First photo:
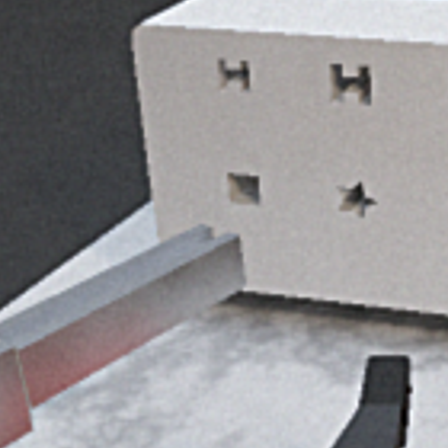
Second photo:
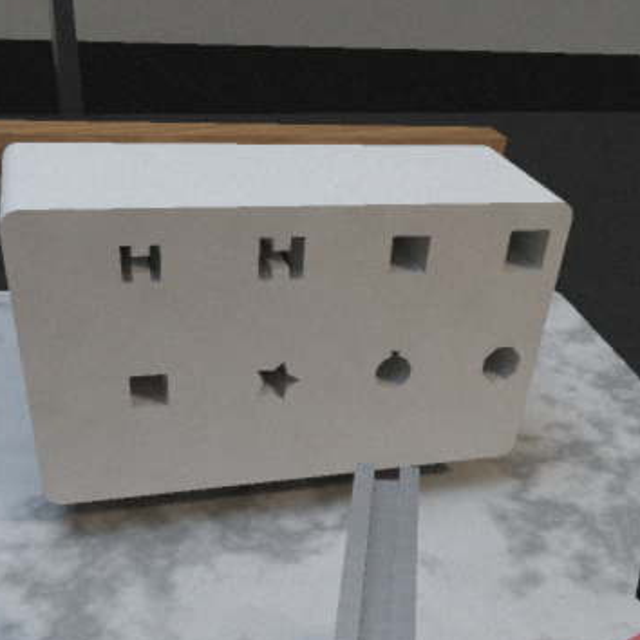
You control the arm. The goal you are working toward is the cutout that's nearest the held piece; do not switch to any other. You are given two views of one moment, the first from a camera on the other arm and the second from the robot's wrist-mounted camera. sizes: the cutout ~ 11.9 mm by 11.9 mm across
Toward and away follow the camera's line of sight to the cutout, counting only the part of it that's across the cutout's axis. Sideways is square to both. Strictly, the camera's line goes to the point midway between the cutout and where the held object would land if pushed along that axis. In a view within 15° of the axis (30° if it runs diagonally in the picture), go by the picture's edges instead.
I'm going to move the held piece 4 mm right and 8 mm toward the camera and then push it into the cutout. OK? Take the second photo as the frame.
Not yet. Tilt the held piece's back end 19° right and 11° away from the camera, pivoting on its tip. Roll it 3° clockwise, as seen from its back end. Then make that move, and guide it straight in.
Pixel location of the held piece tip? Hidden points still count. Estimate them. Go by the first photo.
(223,254)
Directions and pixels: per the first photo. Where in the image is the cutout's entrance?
(350,84)
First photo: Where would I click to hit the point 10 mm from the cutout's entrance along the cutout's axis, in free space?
(339,96)
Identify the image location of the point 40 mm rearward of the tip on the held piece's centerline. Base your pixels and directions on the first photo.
(58,342)
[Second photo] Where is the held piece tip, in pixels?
(385,490)
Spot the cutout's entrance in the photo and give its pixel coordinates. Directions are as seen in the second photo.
(281,259)
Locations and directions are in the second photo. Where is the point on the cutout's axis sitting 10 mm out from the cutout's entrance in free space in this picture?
(290,276)
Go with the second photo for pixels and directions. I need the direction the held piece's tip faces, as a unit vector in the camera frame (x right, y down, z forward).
[0.08, -0.60, 0.79]
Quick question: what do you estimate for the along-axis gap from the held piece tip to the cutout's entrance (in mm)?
86 mm
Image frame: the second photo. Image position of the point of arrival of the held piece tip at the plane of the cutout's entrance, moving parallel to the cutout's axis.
(280,292)
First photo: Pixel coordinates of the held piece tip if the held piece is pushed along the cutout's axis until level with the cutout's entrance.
(351,114)
